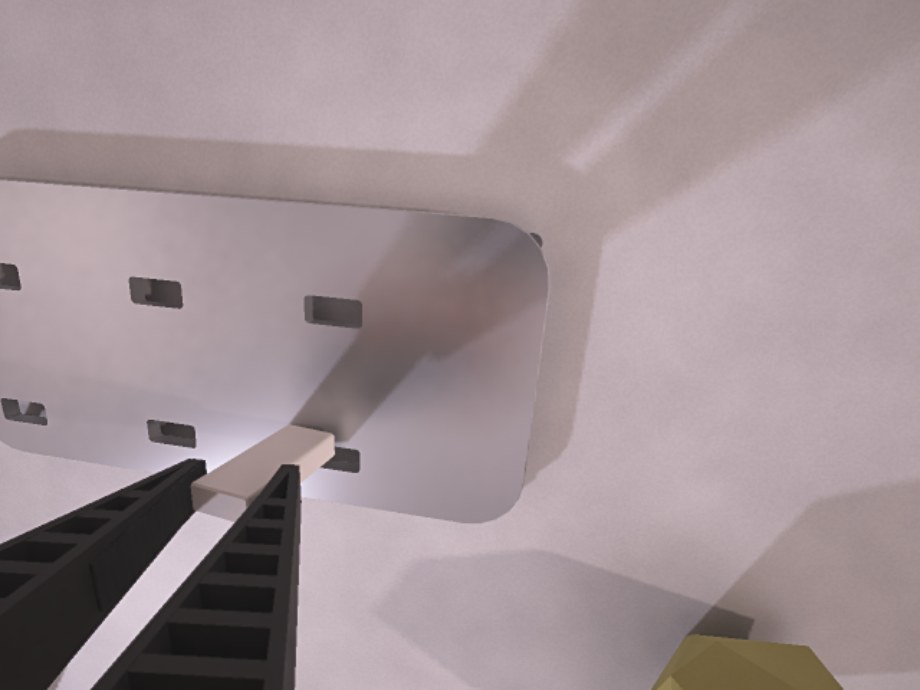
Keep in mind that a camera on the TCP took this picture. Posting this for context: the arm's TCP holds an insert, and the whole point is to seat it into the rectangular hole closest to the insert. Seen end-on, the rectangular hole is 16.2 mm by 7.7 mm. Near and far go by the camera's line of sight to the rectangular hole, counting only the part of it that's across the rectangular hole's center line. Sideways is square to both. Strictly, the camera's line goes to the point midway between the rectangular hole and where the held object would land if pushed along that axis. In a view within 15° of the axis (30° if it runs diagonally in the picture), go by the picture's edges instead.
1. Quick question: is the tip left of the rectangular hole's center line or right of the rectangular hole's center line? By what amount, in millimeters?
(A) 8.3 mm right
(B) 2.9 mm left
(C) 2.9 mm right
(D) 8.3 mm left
D
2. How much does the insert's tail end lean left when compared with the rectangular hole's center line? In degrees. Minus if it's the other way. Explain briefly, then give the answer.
Tip at (311, 439)
30 mm back along its center line: (229, 497)
If it were straight, that would be at (247, 502)
The difference has a component of 17.1 px left
At about 4.53 px/mm, that's 17.1 / 4.53 = 3.8 mm
Its tail end leans asin(3.8 / 30) = 7° that way, so its tip points right
So: 7
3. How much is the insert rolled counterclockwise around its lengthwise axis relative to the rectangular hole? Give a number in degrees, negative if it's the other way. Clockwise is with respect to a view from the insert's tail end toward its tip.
1
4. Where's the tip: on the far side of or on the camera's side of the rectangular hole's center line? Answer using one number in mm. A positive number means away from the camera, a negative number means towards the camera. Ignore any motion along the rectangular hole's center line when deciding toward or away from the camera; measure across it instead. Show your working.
Tip at (311, 439), rectangular hole at (333, 458)
Gap along the axis ≈ 1.3 mm
Pushed straight in, it lands at (313, 437)
Its miss has a component of 2.4 px towards the camera
Scale that way ≈ 2.91 px/mm
Offset = 2.4 / 2.91 = 0.8 mm
So: -0.8
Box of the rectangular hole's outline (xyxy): [306, 442, 360, 473]
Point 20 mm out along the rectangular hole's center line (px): (299, 498)
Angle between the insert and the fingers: 16 deg
